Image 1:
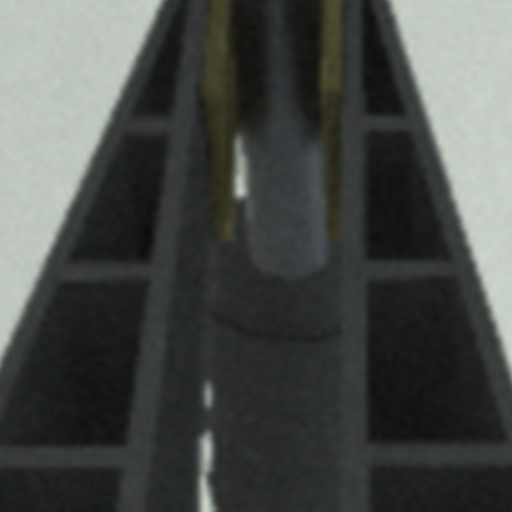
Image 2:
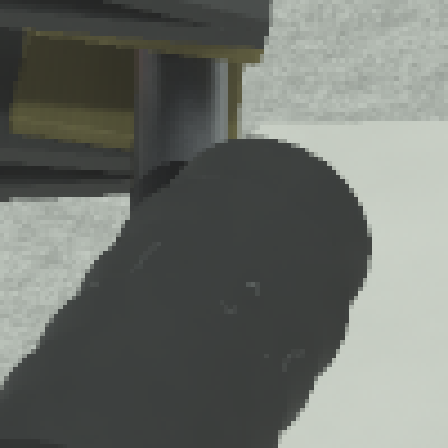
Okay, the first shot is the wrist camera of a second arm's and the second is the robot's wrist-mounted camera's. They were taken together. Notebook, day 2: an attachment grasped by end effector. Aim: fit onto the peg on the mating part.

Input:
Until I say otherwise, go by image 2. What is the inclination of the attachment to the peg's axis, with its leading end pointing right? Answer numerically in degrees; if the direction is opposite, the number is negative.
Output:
+21
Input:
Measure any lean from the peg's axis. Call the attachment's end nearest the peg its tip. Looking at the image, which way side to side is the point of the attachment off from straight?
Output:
Right
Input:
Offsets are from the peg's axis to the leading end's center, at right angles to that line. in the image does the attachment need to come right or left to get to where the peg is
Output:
left
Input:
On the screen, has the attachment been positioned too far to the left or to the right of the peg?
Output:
It has been positioned too far to the right.
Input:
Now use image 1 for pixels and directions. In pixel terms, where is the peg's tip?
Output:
(290, 246)
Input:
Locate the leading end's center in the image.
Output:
(298, 221)
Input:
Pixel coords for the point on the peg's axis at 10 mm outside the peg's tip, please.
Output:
(293, 311)
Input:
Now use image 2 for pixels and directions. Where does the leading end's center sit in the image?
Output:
(265, 237)
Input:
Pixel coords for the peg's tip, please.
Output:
(178, 204)
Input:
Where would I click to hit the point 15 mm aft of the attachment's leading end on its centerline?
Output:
(197, 336)
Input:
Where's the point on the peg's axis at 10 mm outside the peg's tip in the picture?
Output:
(177, 274)
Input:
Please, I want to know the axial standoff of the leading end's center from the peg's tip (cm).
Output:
0.41
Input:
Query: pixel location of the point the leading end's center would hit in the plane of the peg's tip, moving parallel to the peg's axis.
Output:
(264, 209)
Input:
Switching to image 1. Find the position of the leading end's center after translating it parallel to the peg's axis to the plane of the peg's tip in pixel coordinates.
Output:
(296, 194)
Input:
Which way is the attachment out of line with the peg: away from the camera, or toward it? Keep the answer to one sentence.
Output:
It is out of line away from the camera.
